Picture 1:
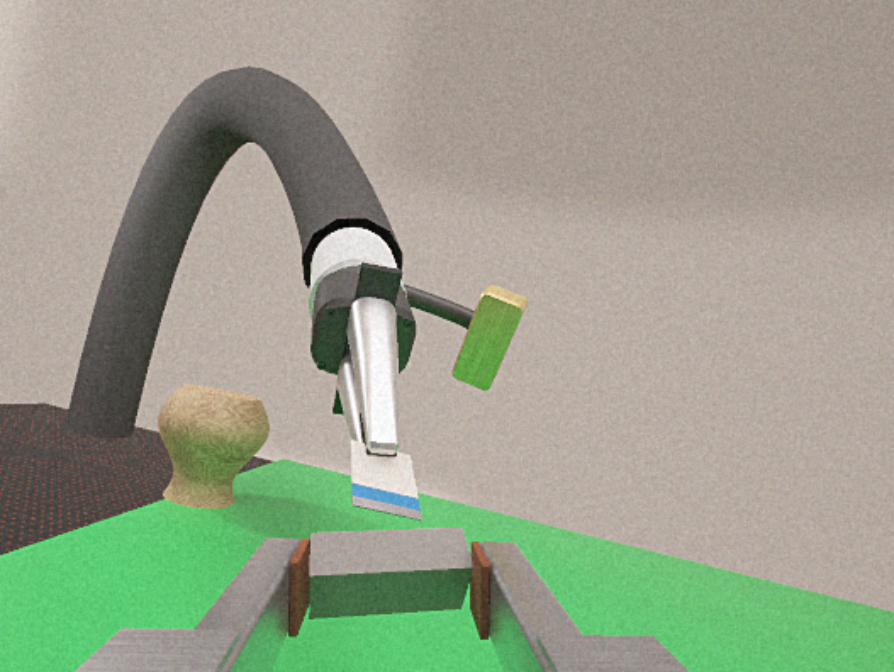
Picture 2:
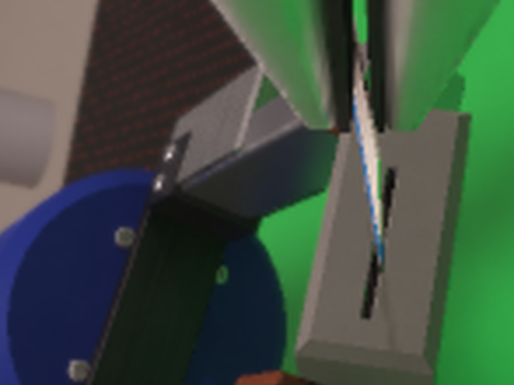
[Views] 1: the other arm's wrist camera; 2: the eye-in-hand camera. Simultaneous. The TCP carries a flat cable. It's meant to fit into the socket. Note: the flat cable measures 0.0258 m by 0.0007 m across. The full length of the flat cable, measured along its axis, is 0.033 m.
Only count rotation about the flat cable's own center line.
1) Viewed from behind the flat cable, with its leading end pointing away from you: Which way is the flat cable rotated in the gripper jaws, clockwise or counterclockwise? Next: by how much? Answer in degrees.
counterclockwise, 11°
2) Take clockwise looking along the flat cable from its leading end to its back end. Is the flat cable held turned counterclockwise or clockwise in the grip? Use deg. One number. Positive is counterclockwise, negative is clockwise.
-11
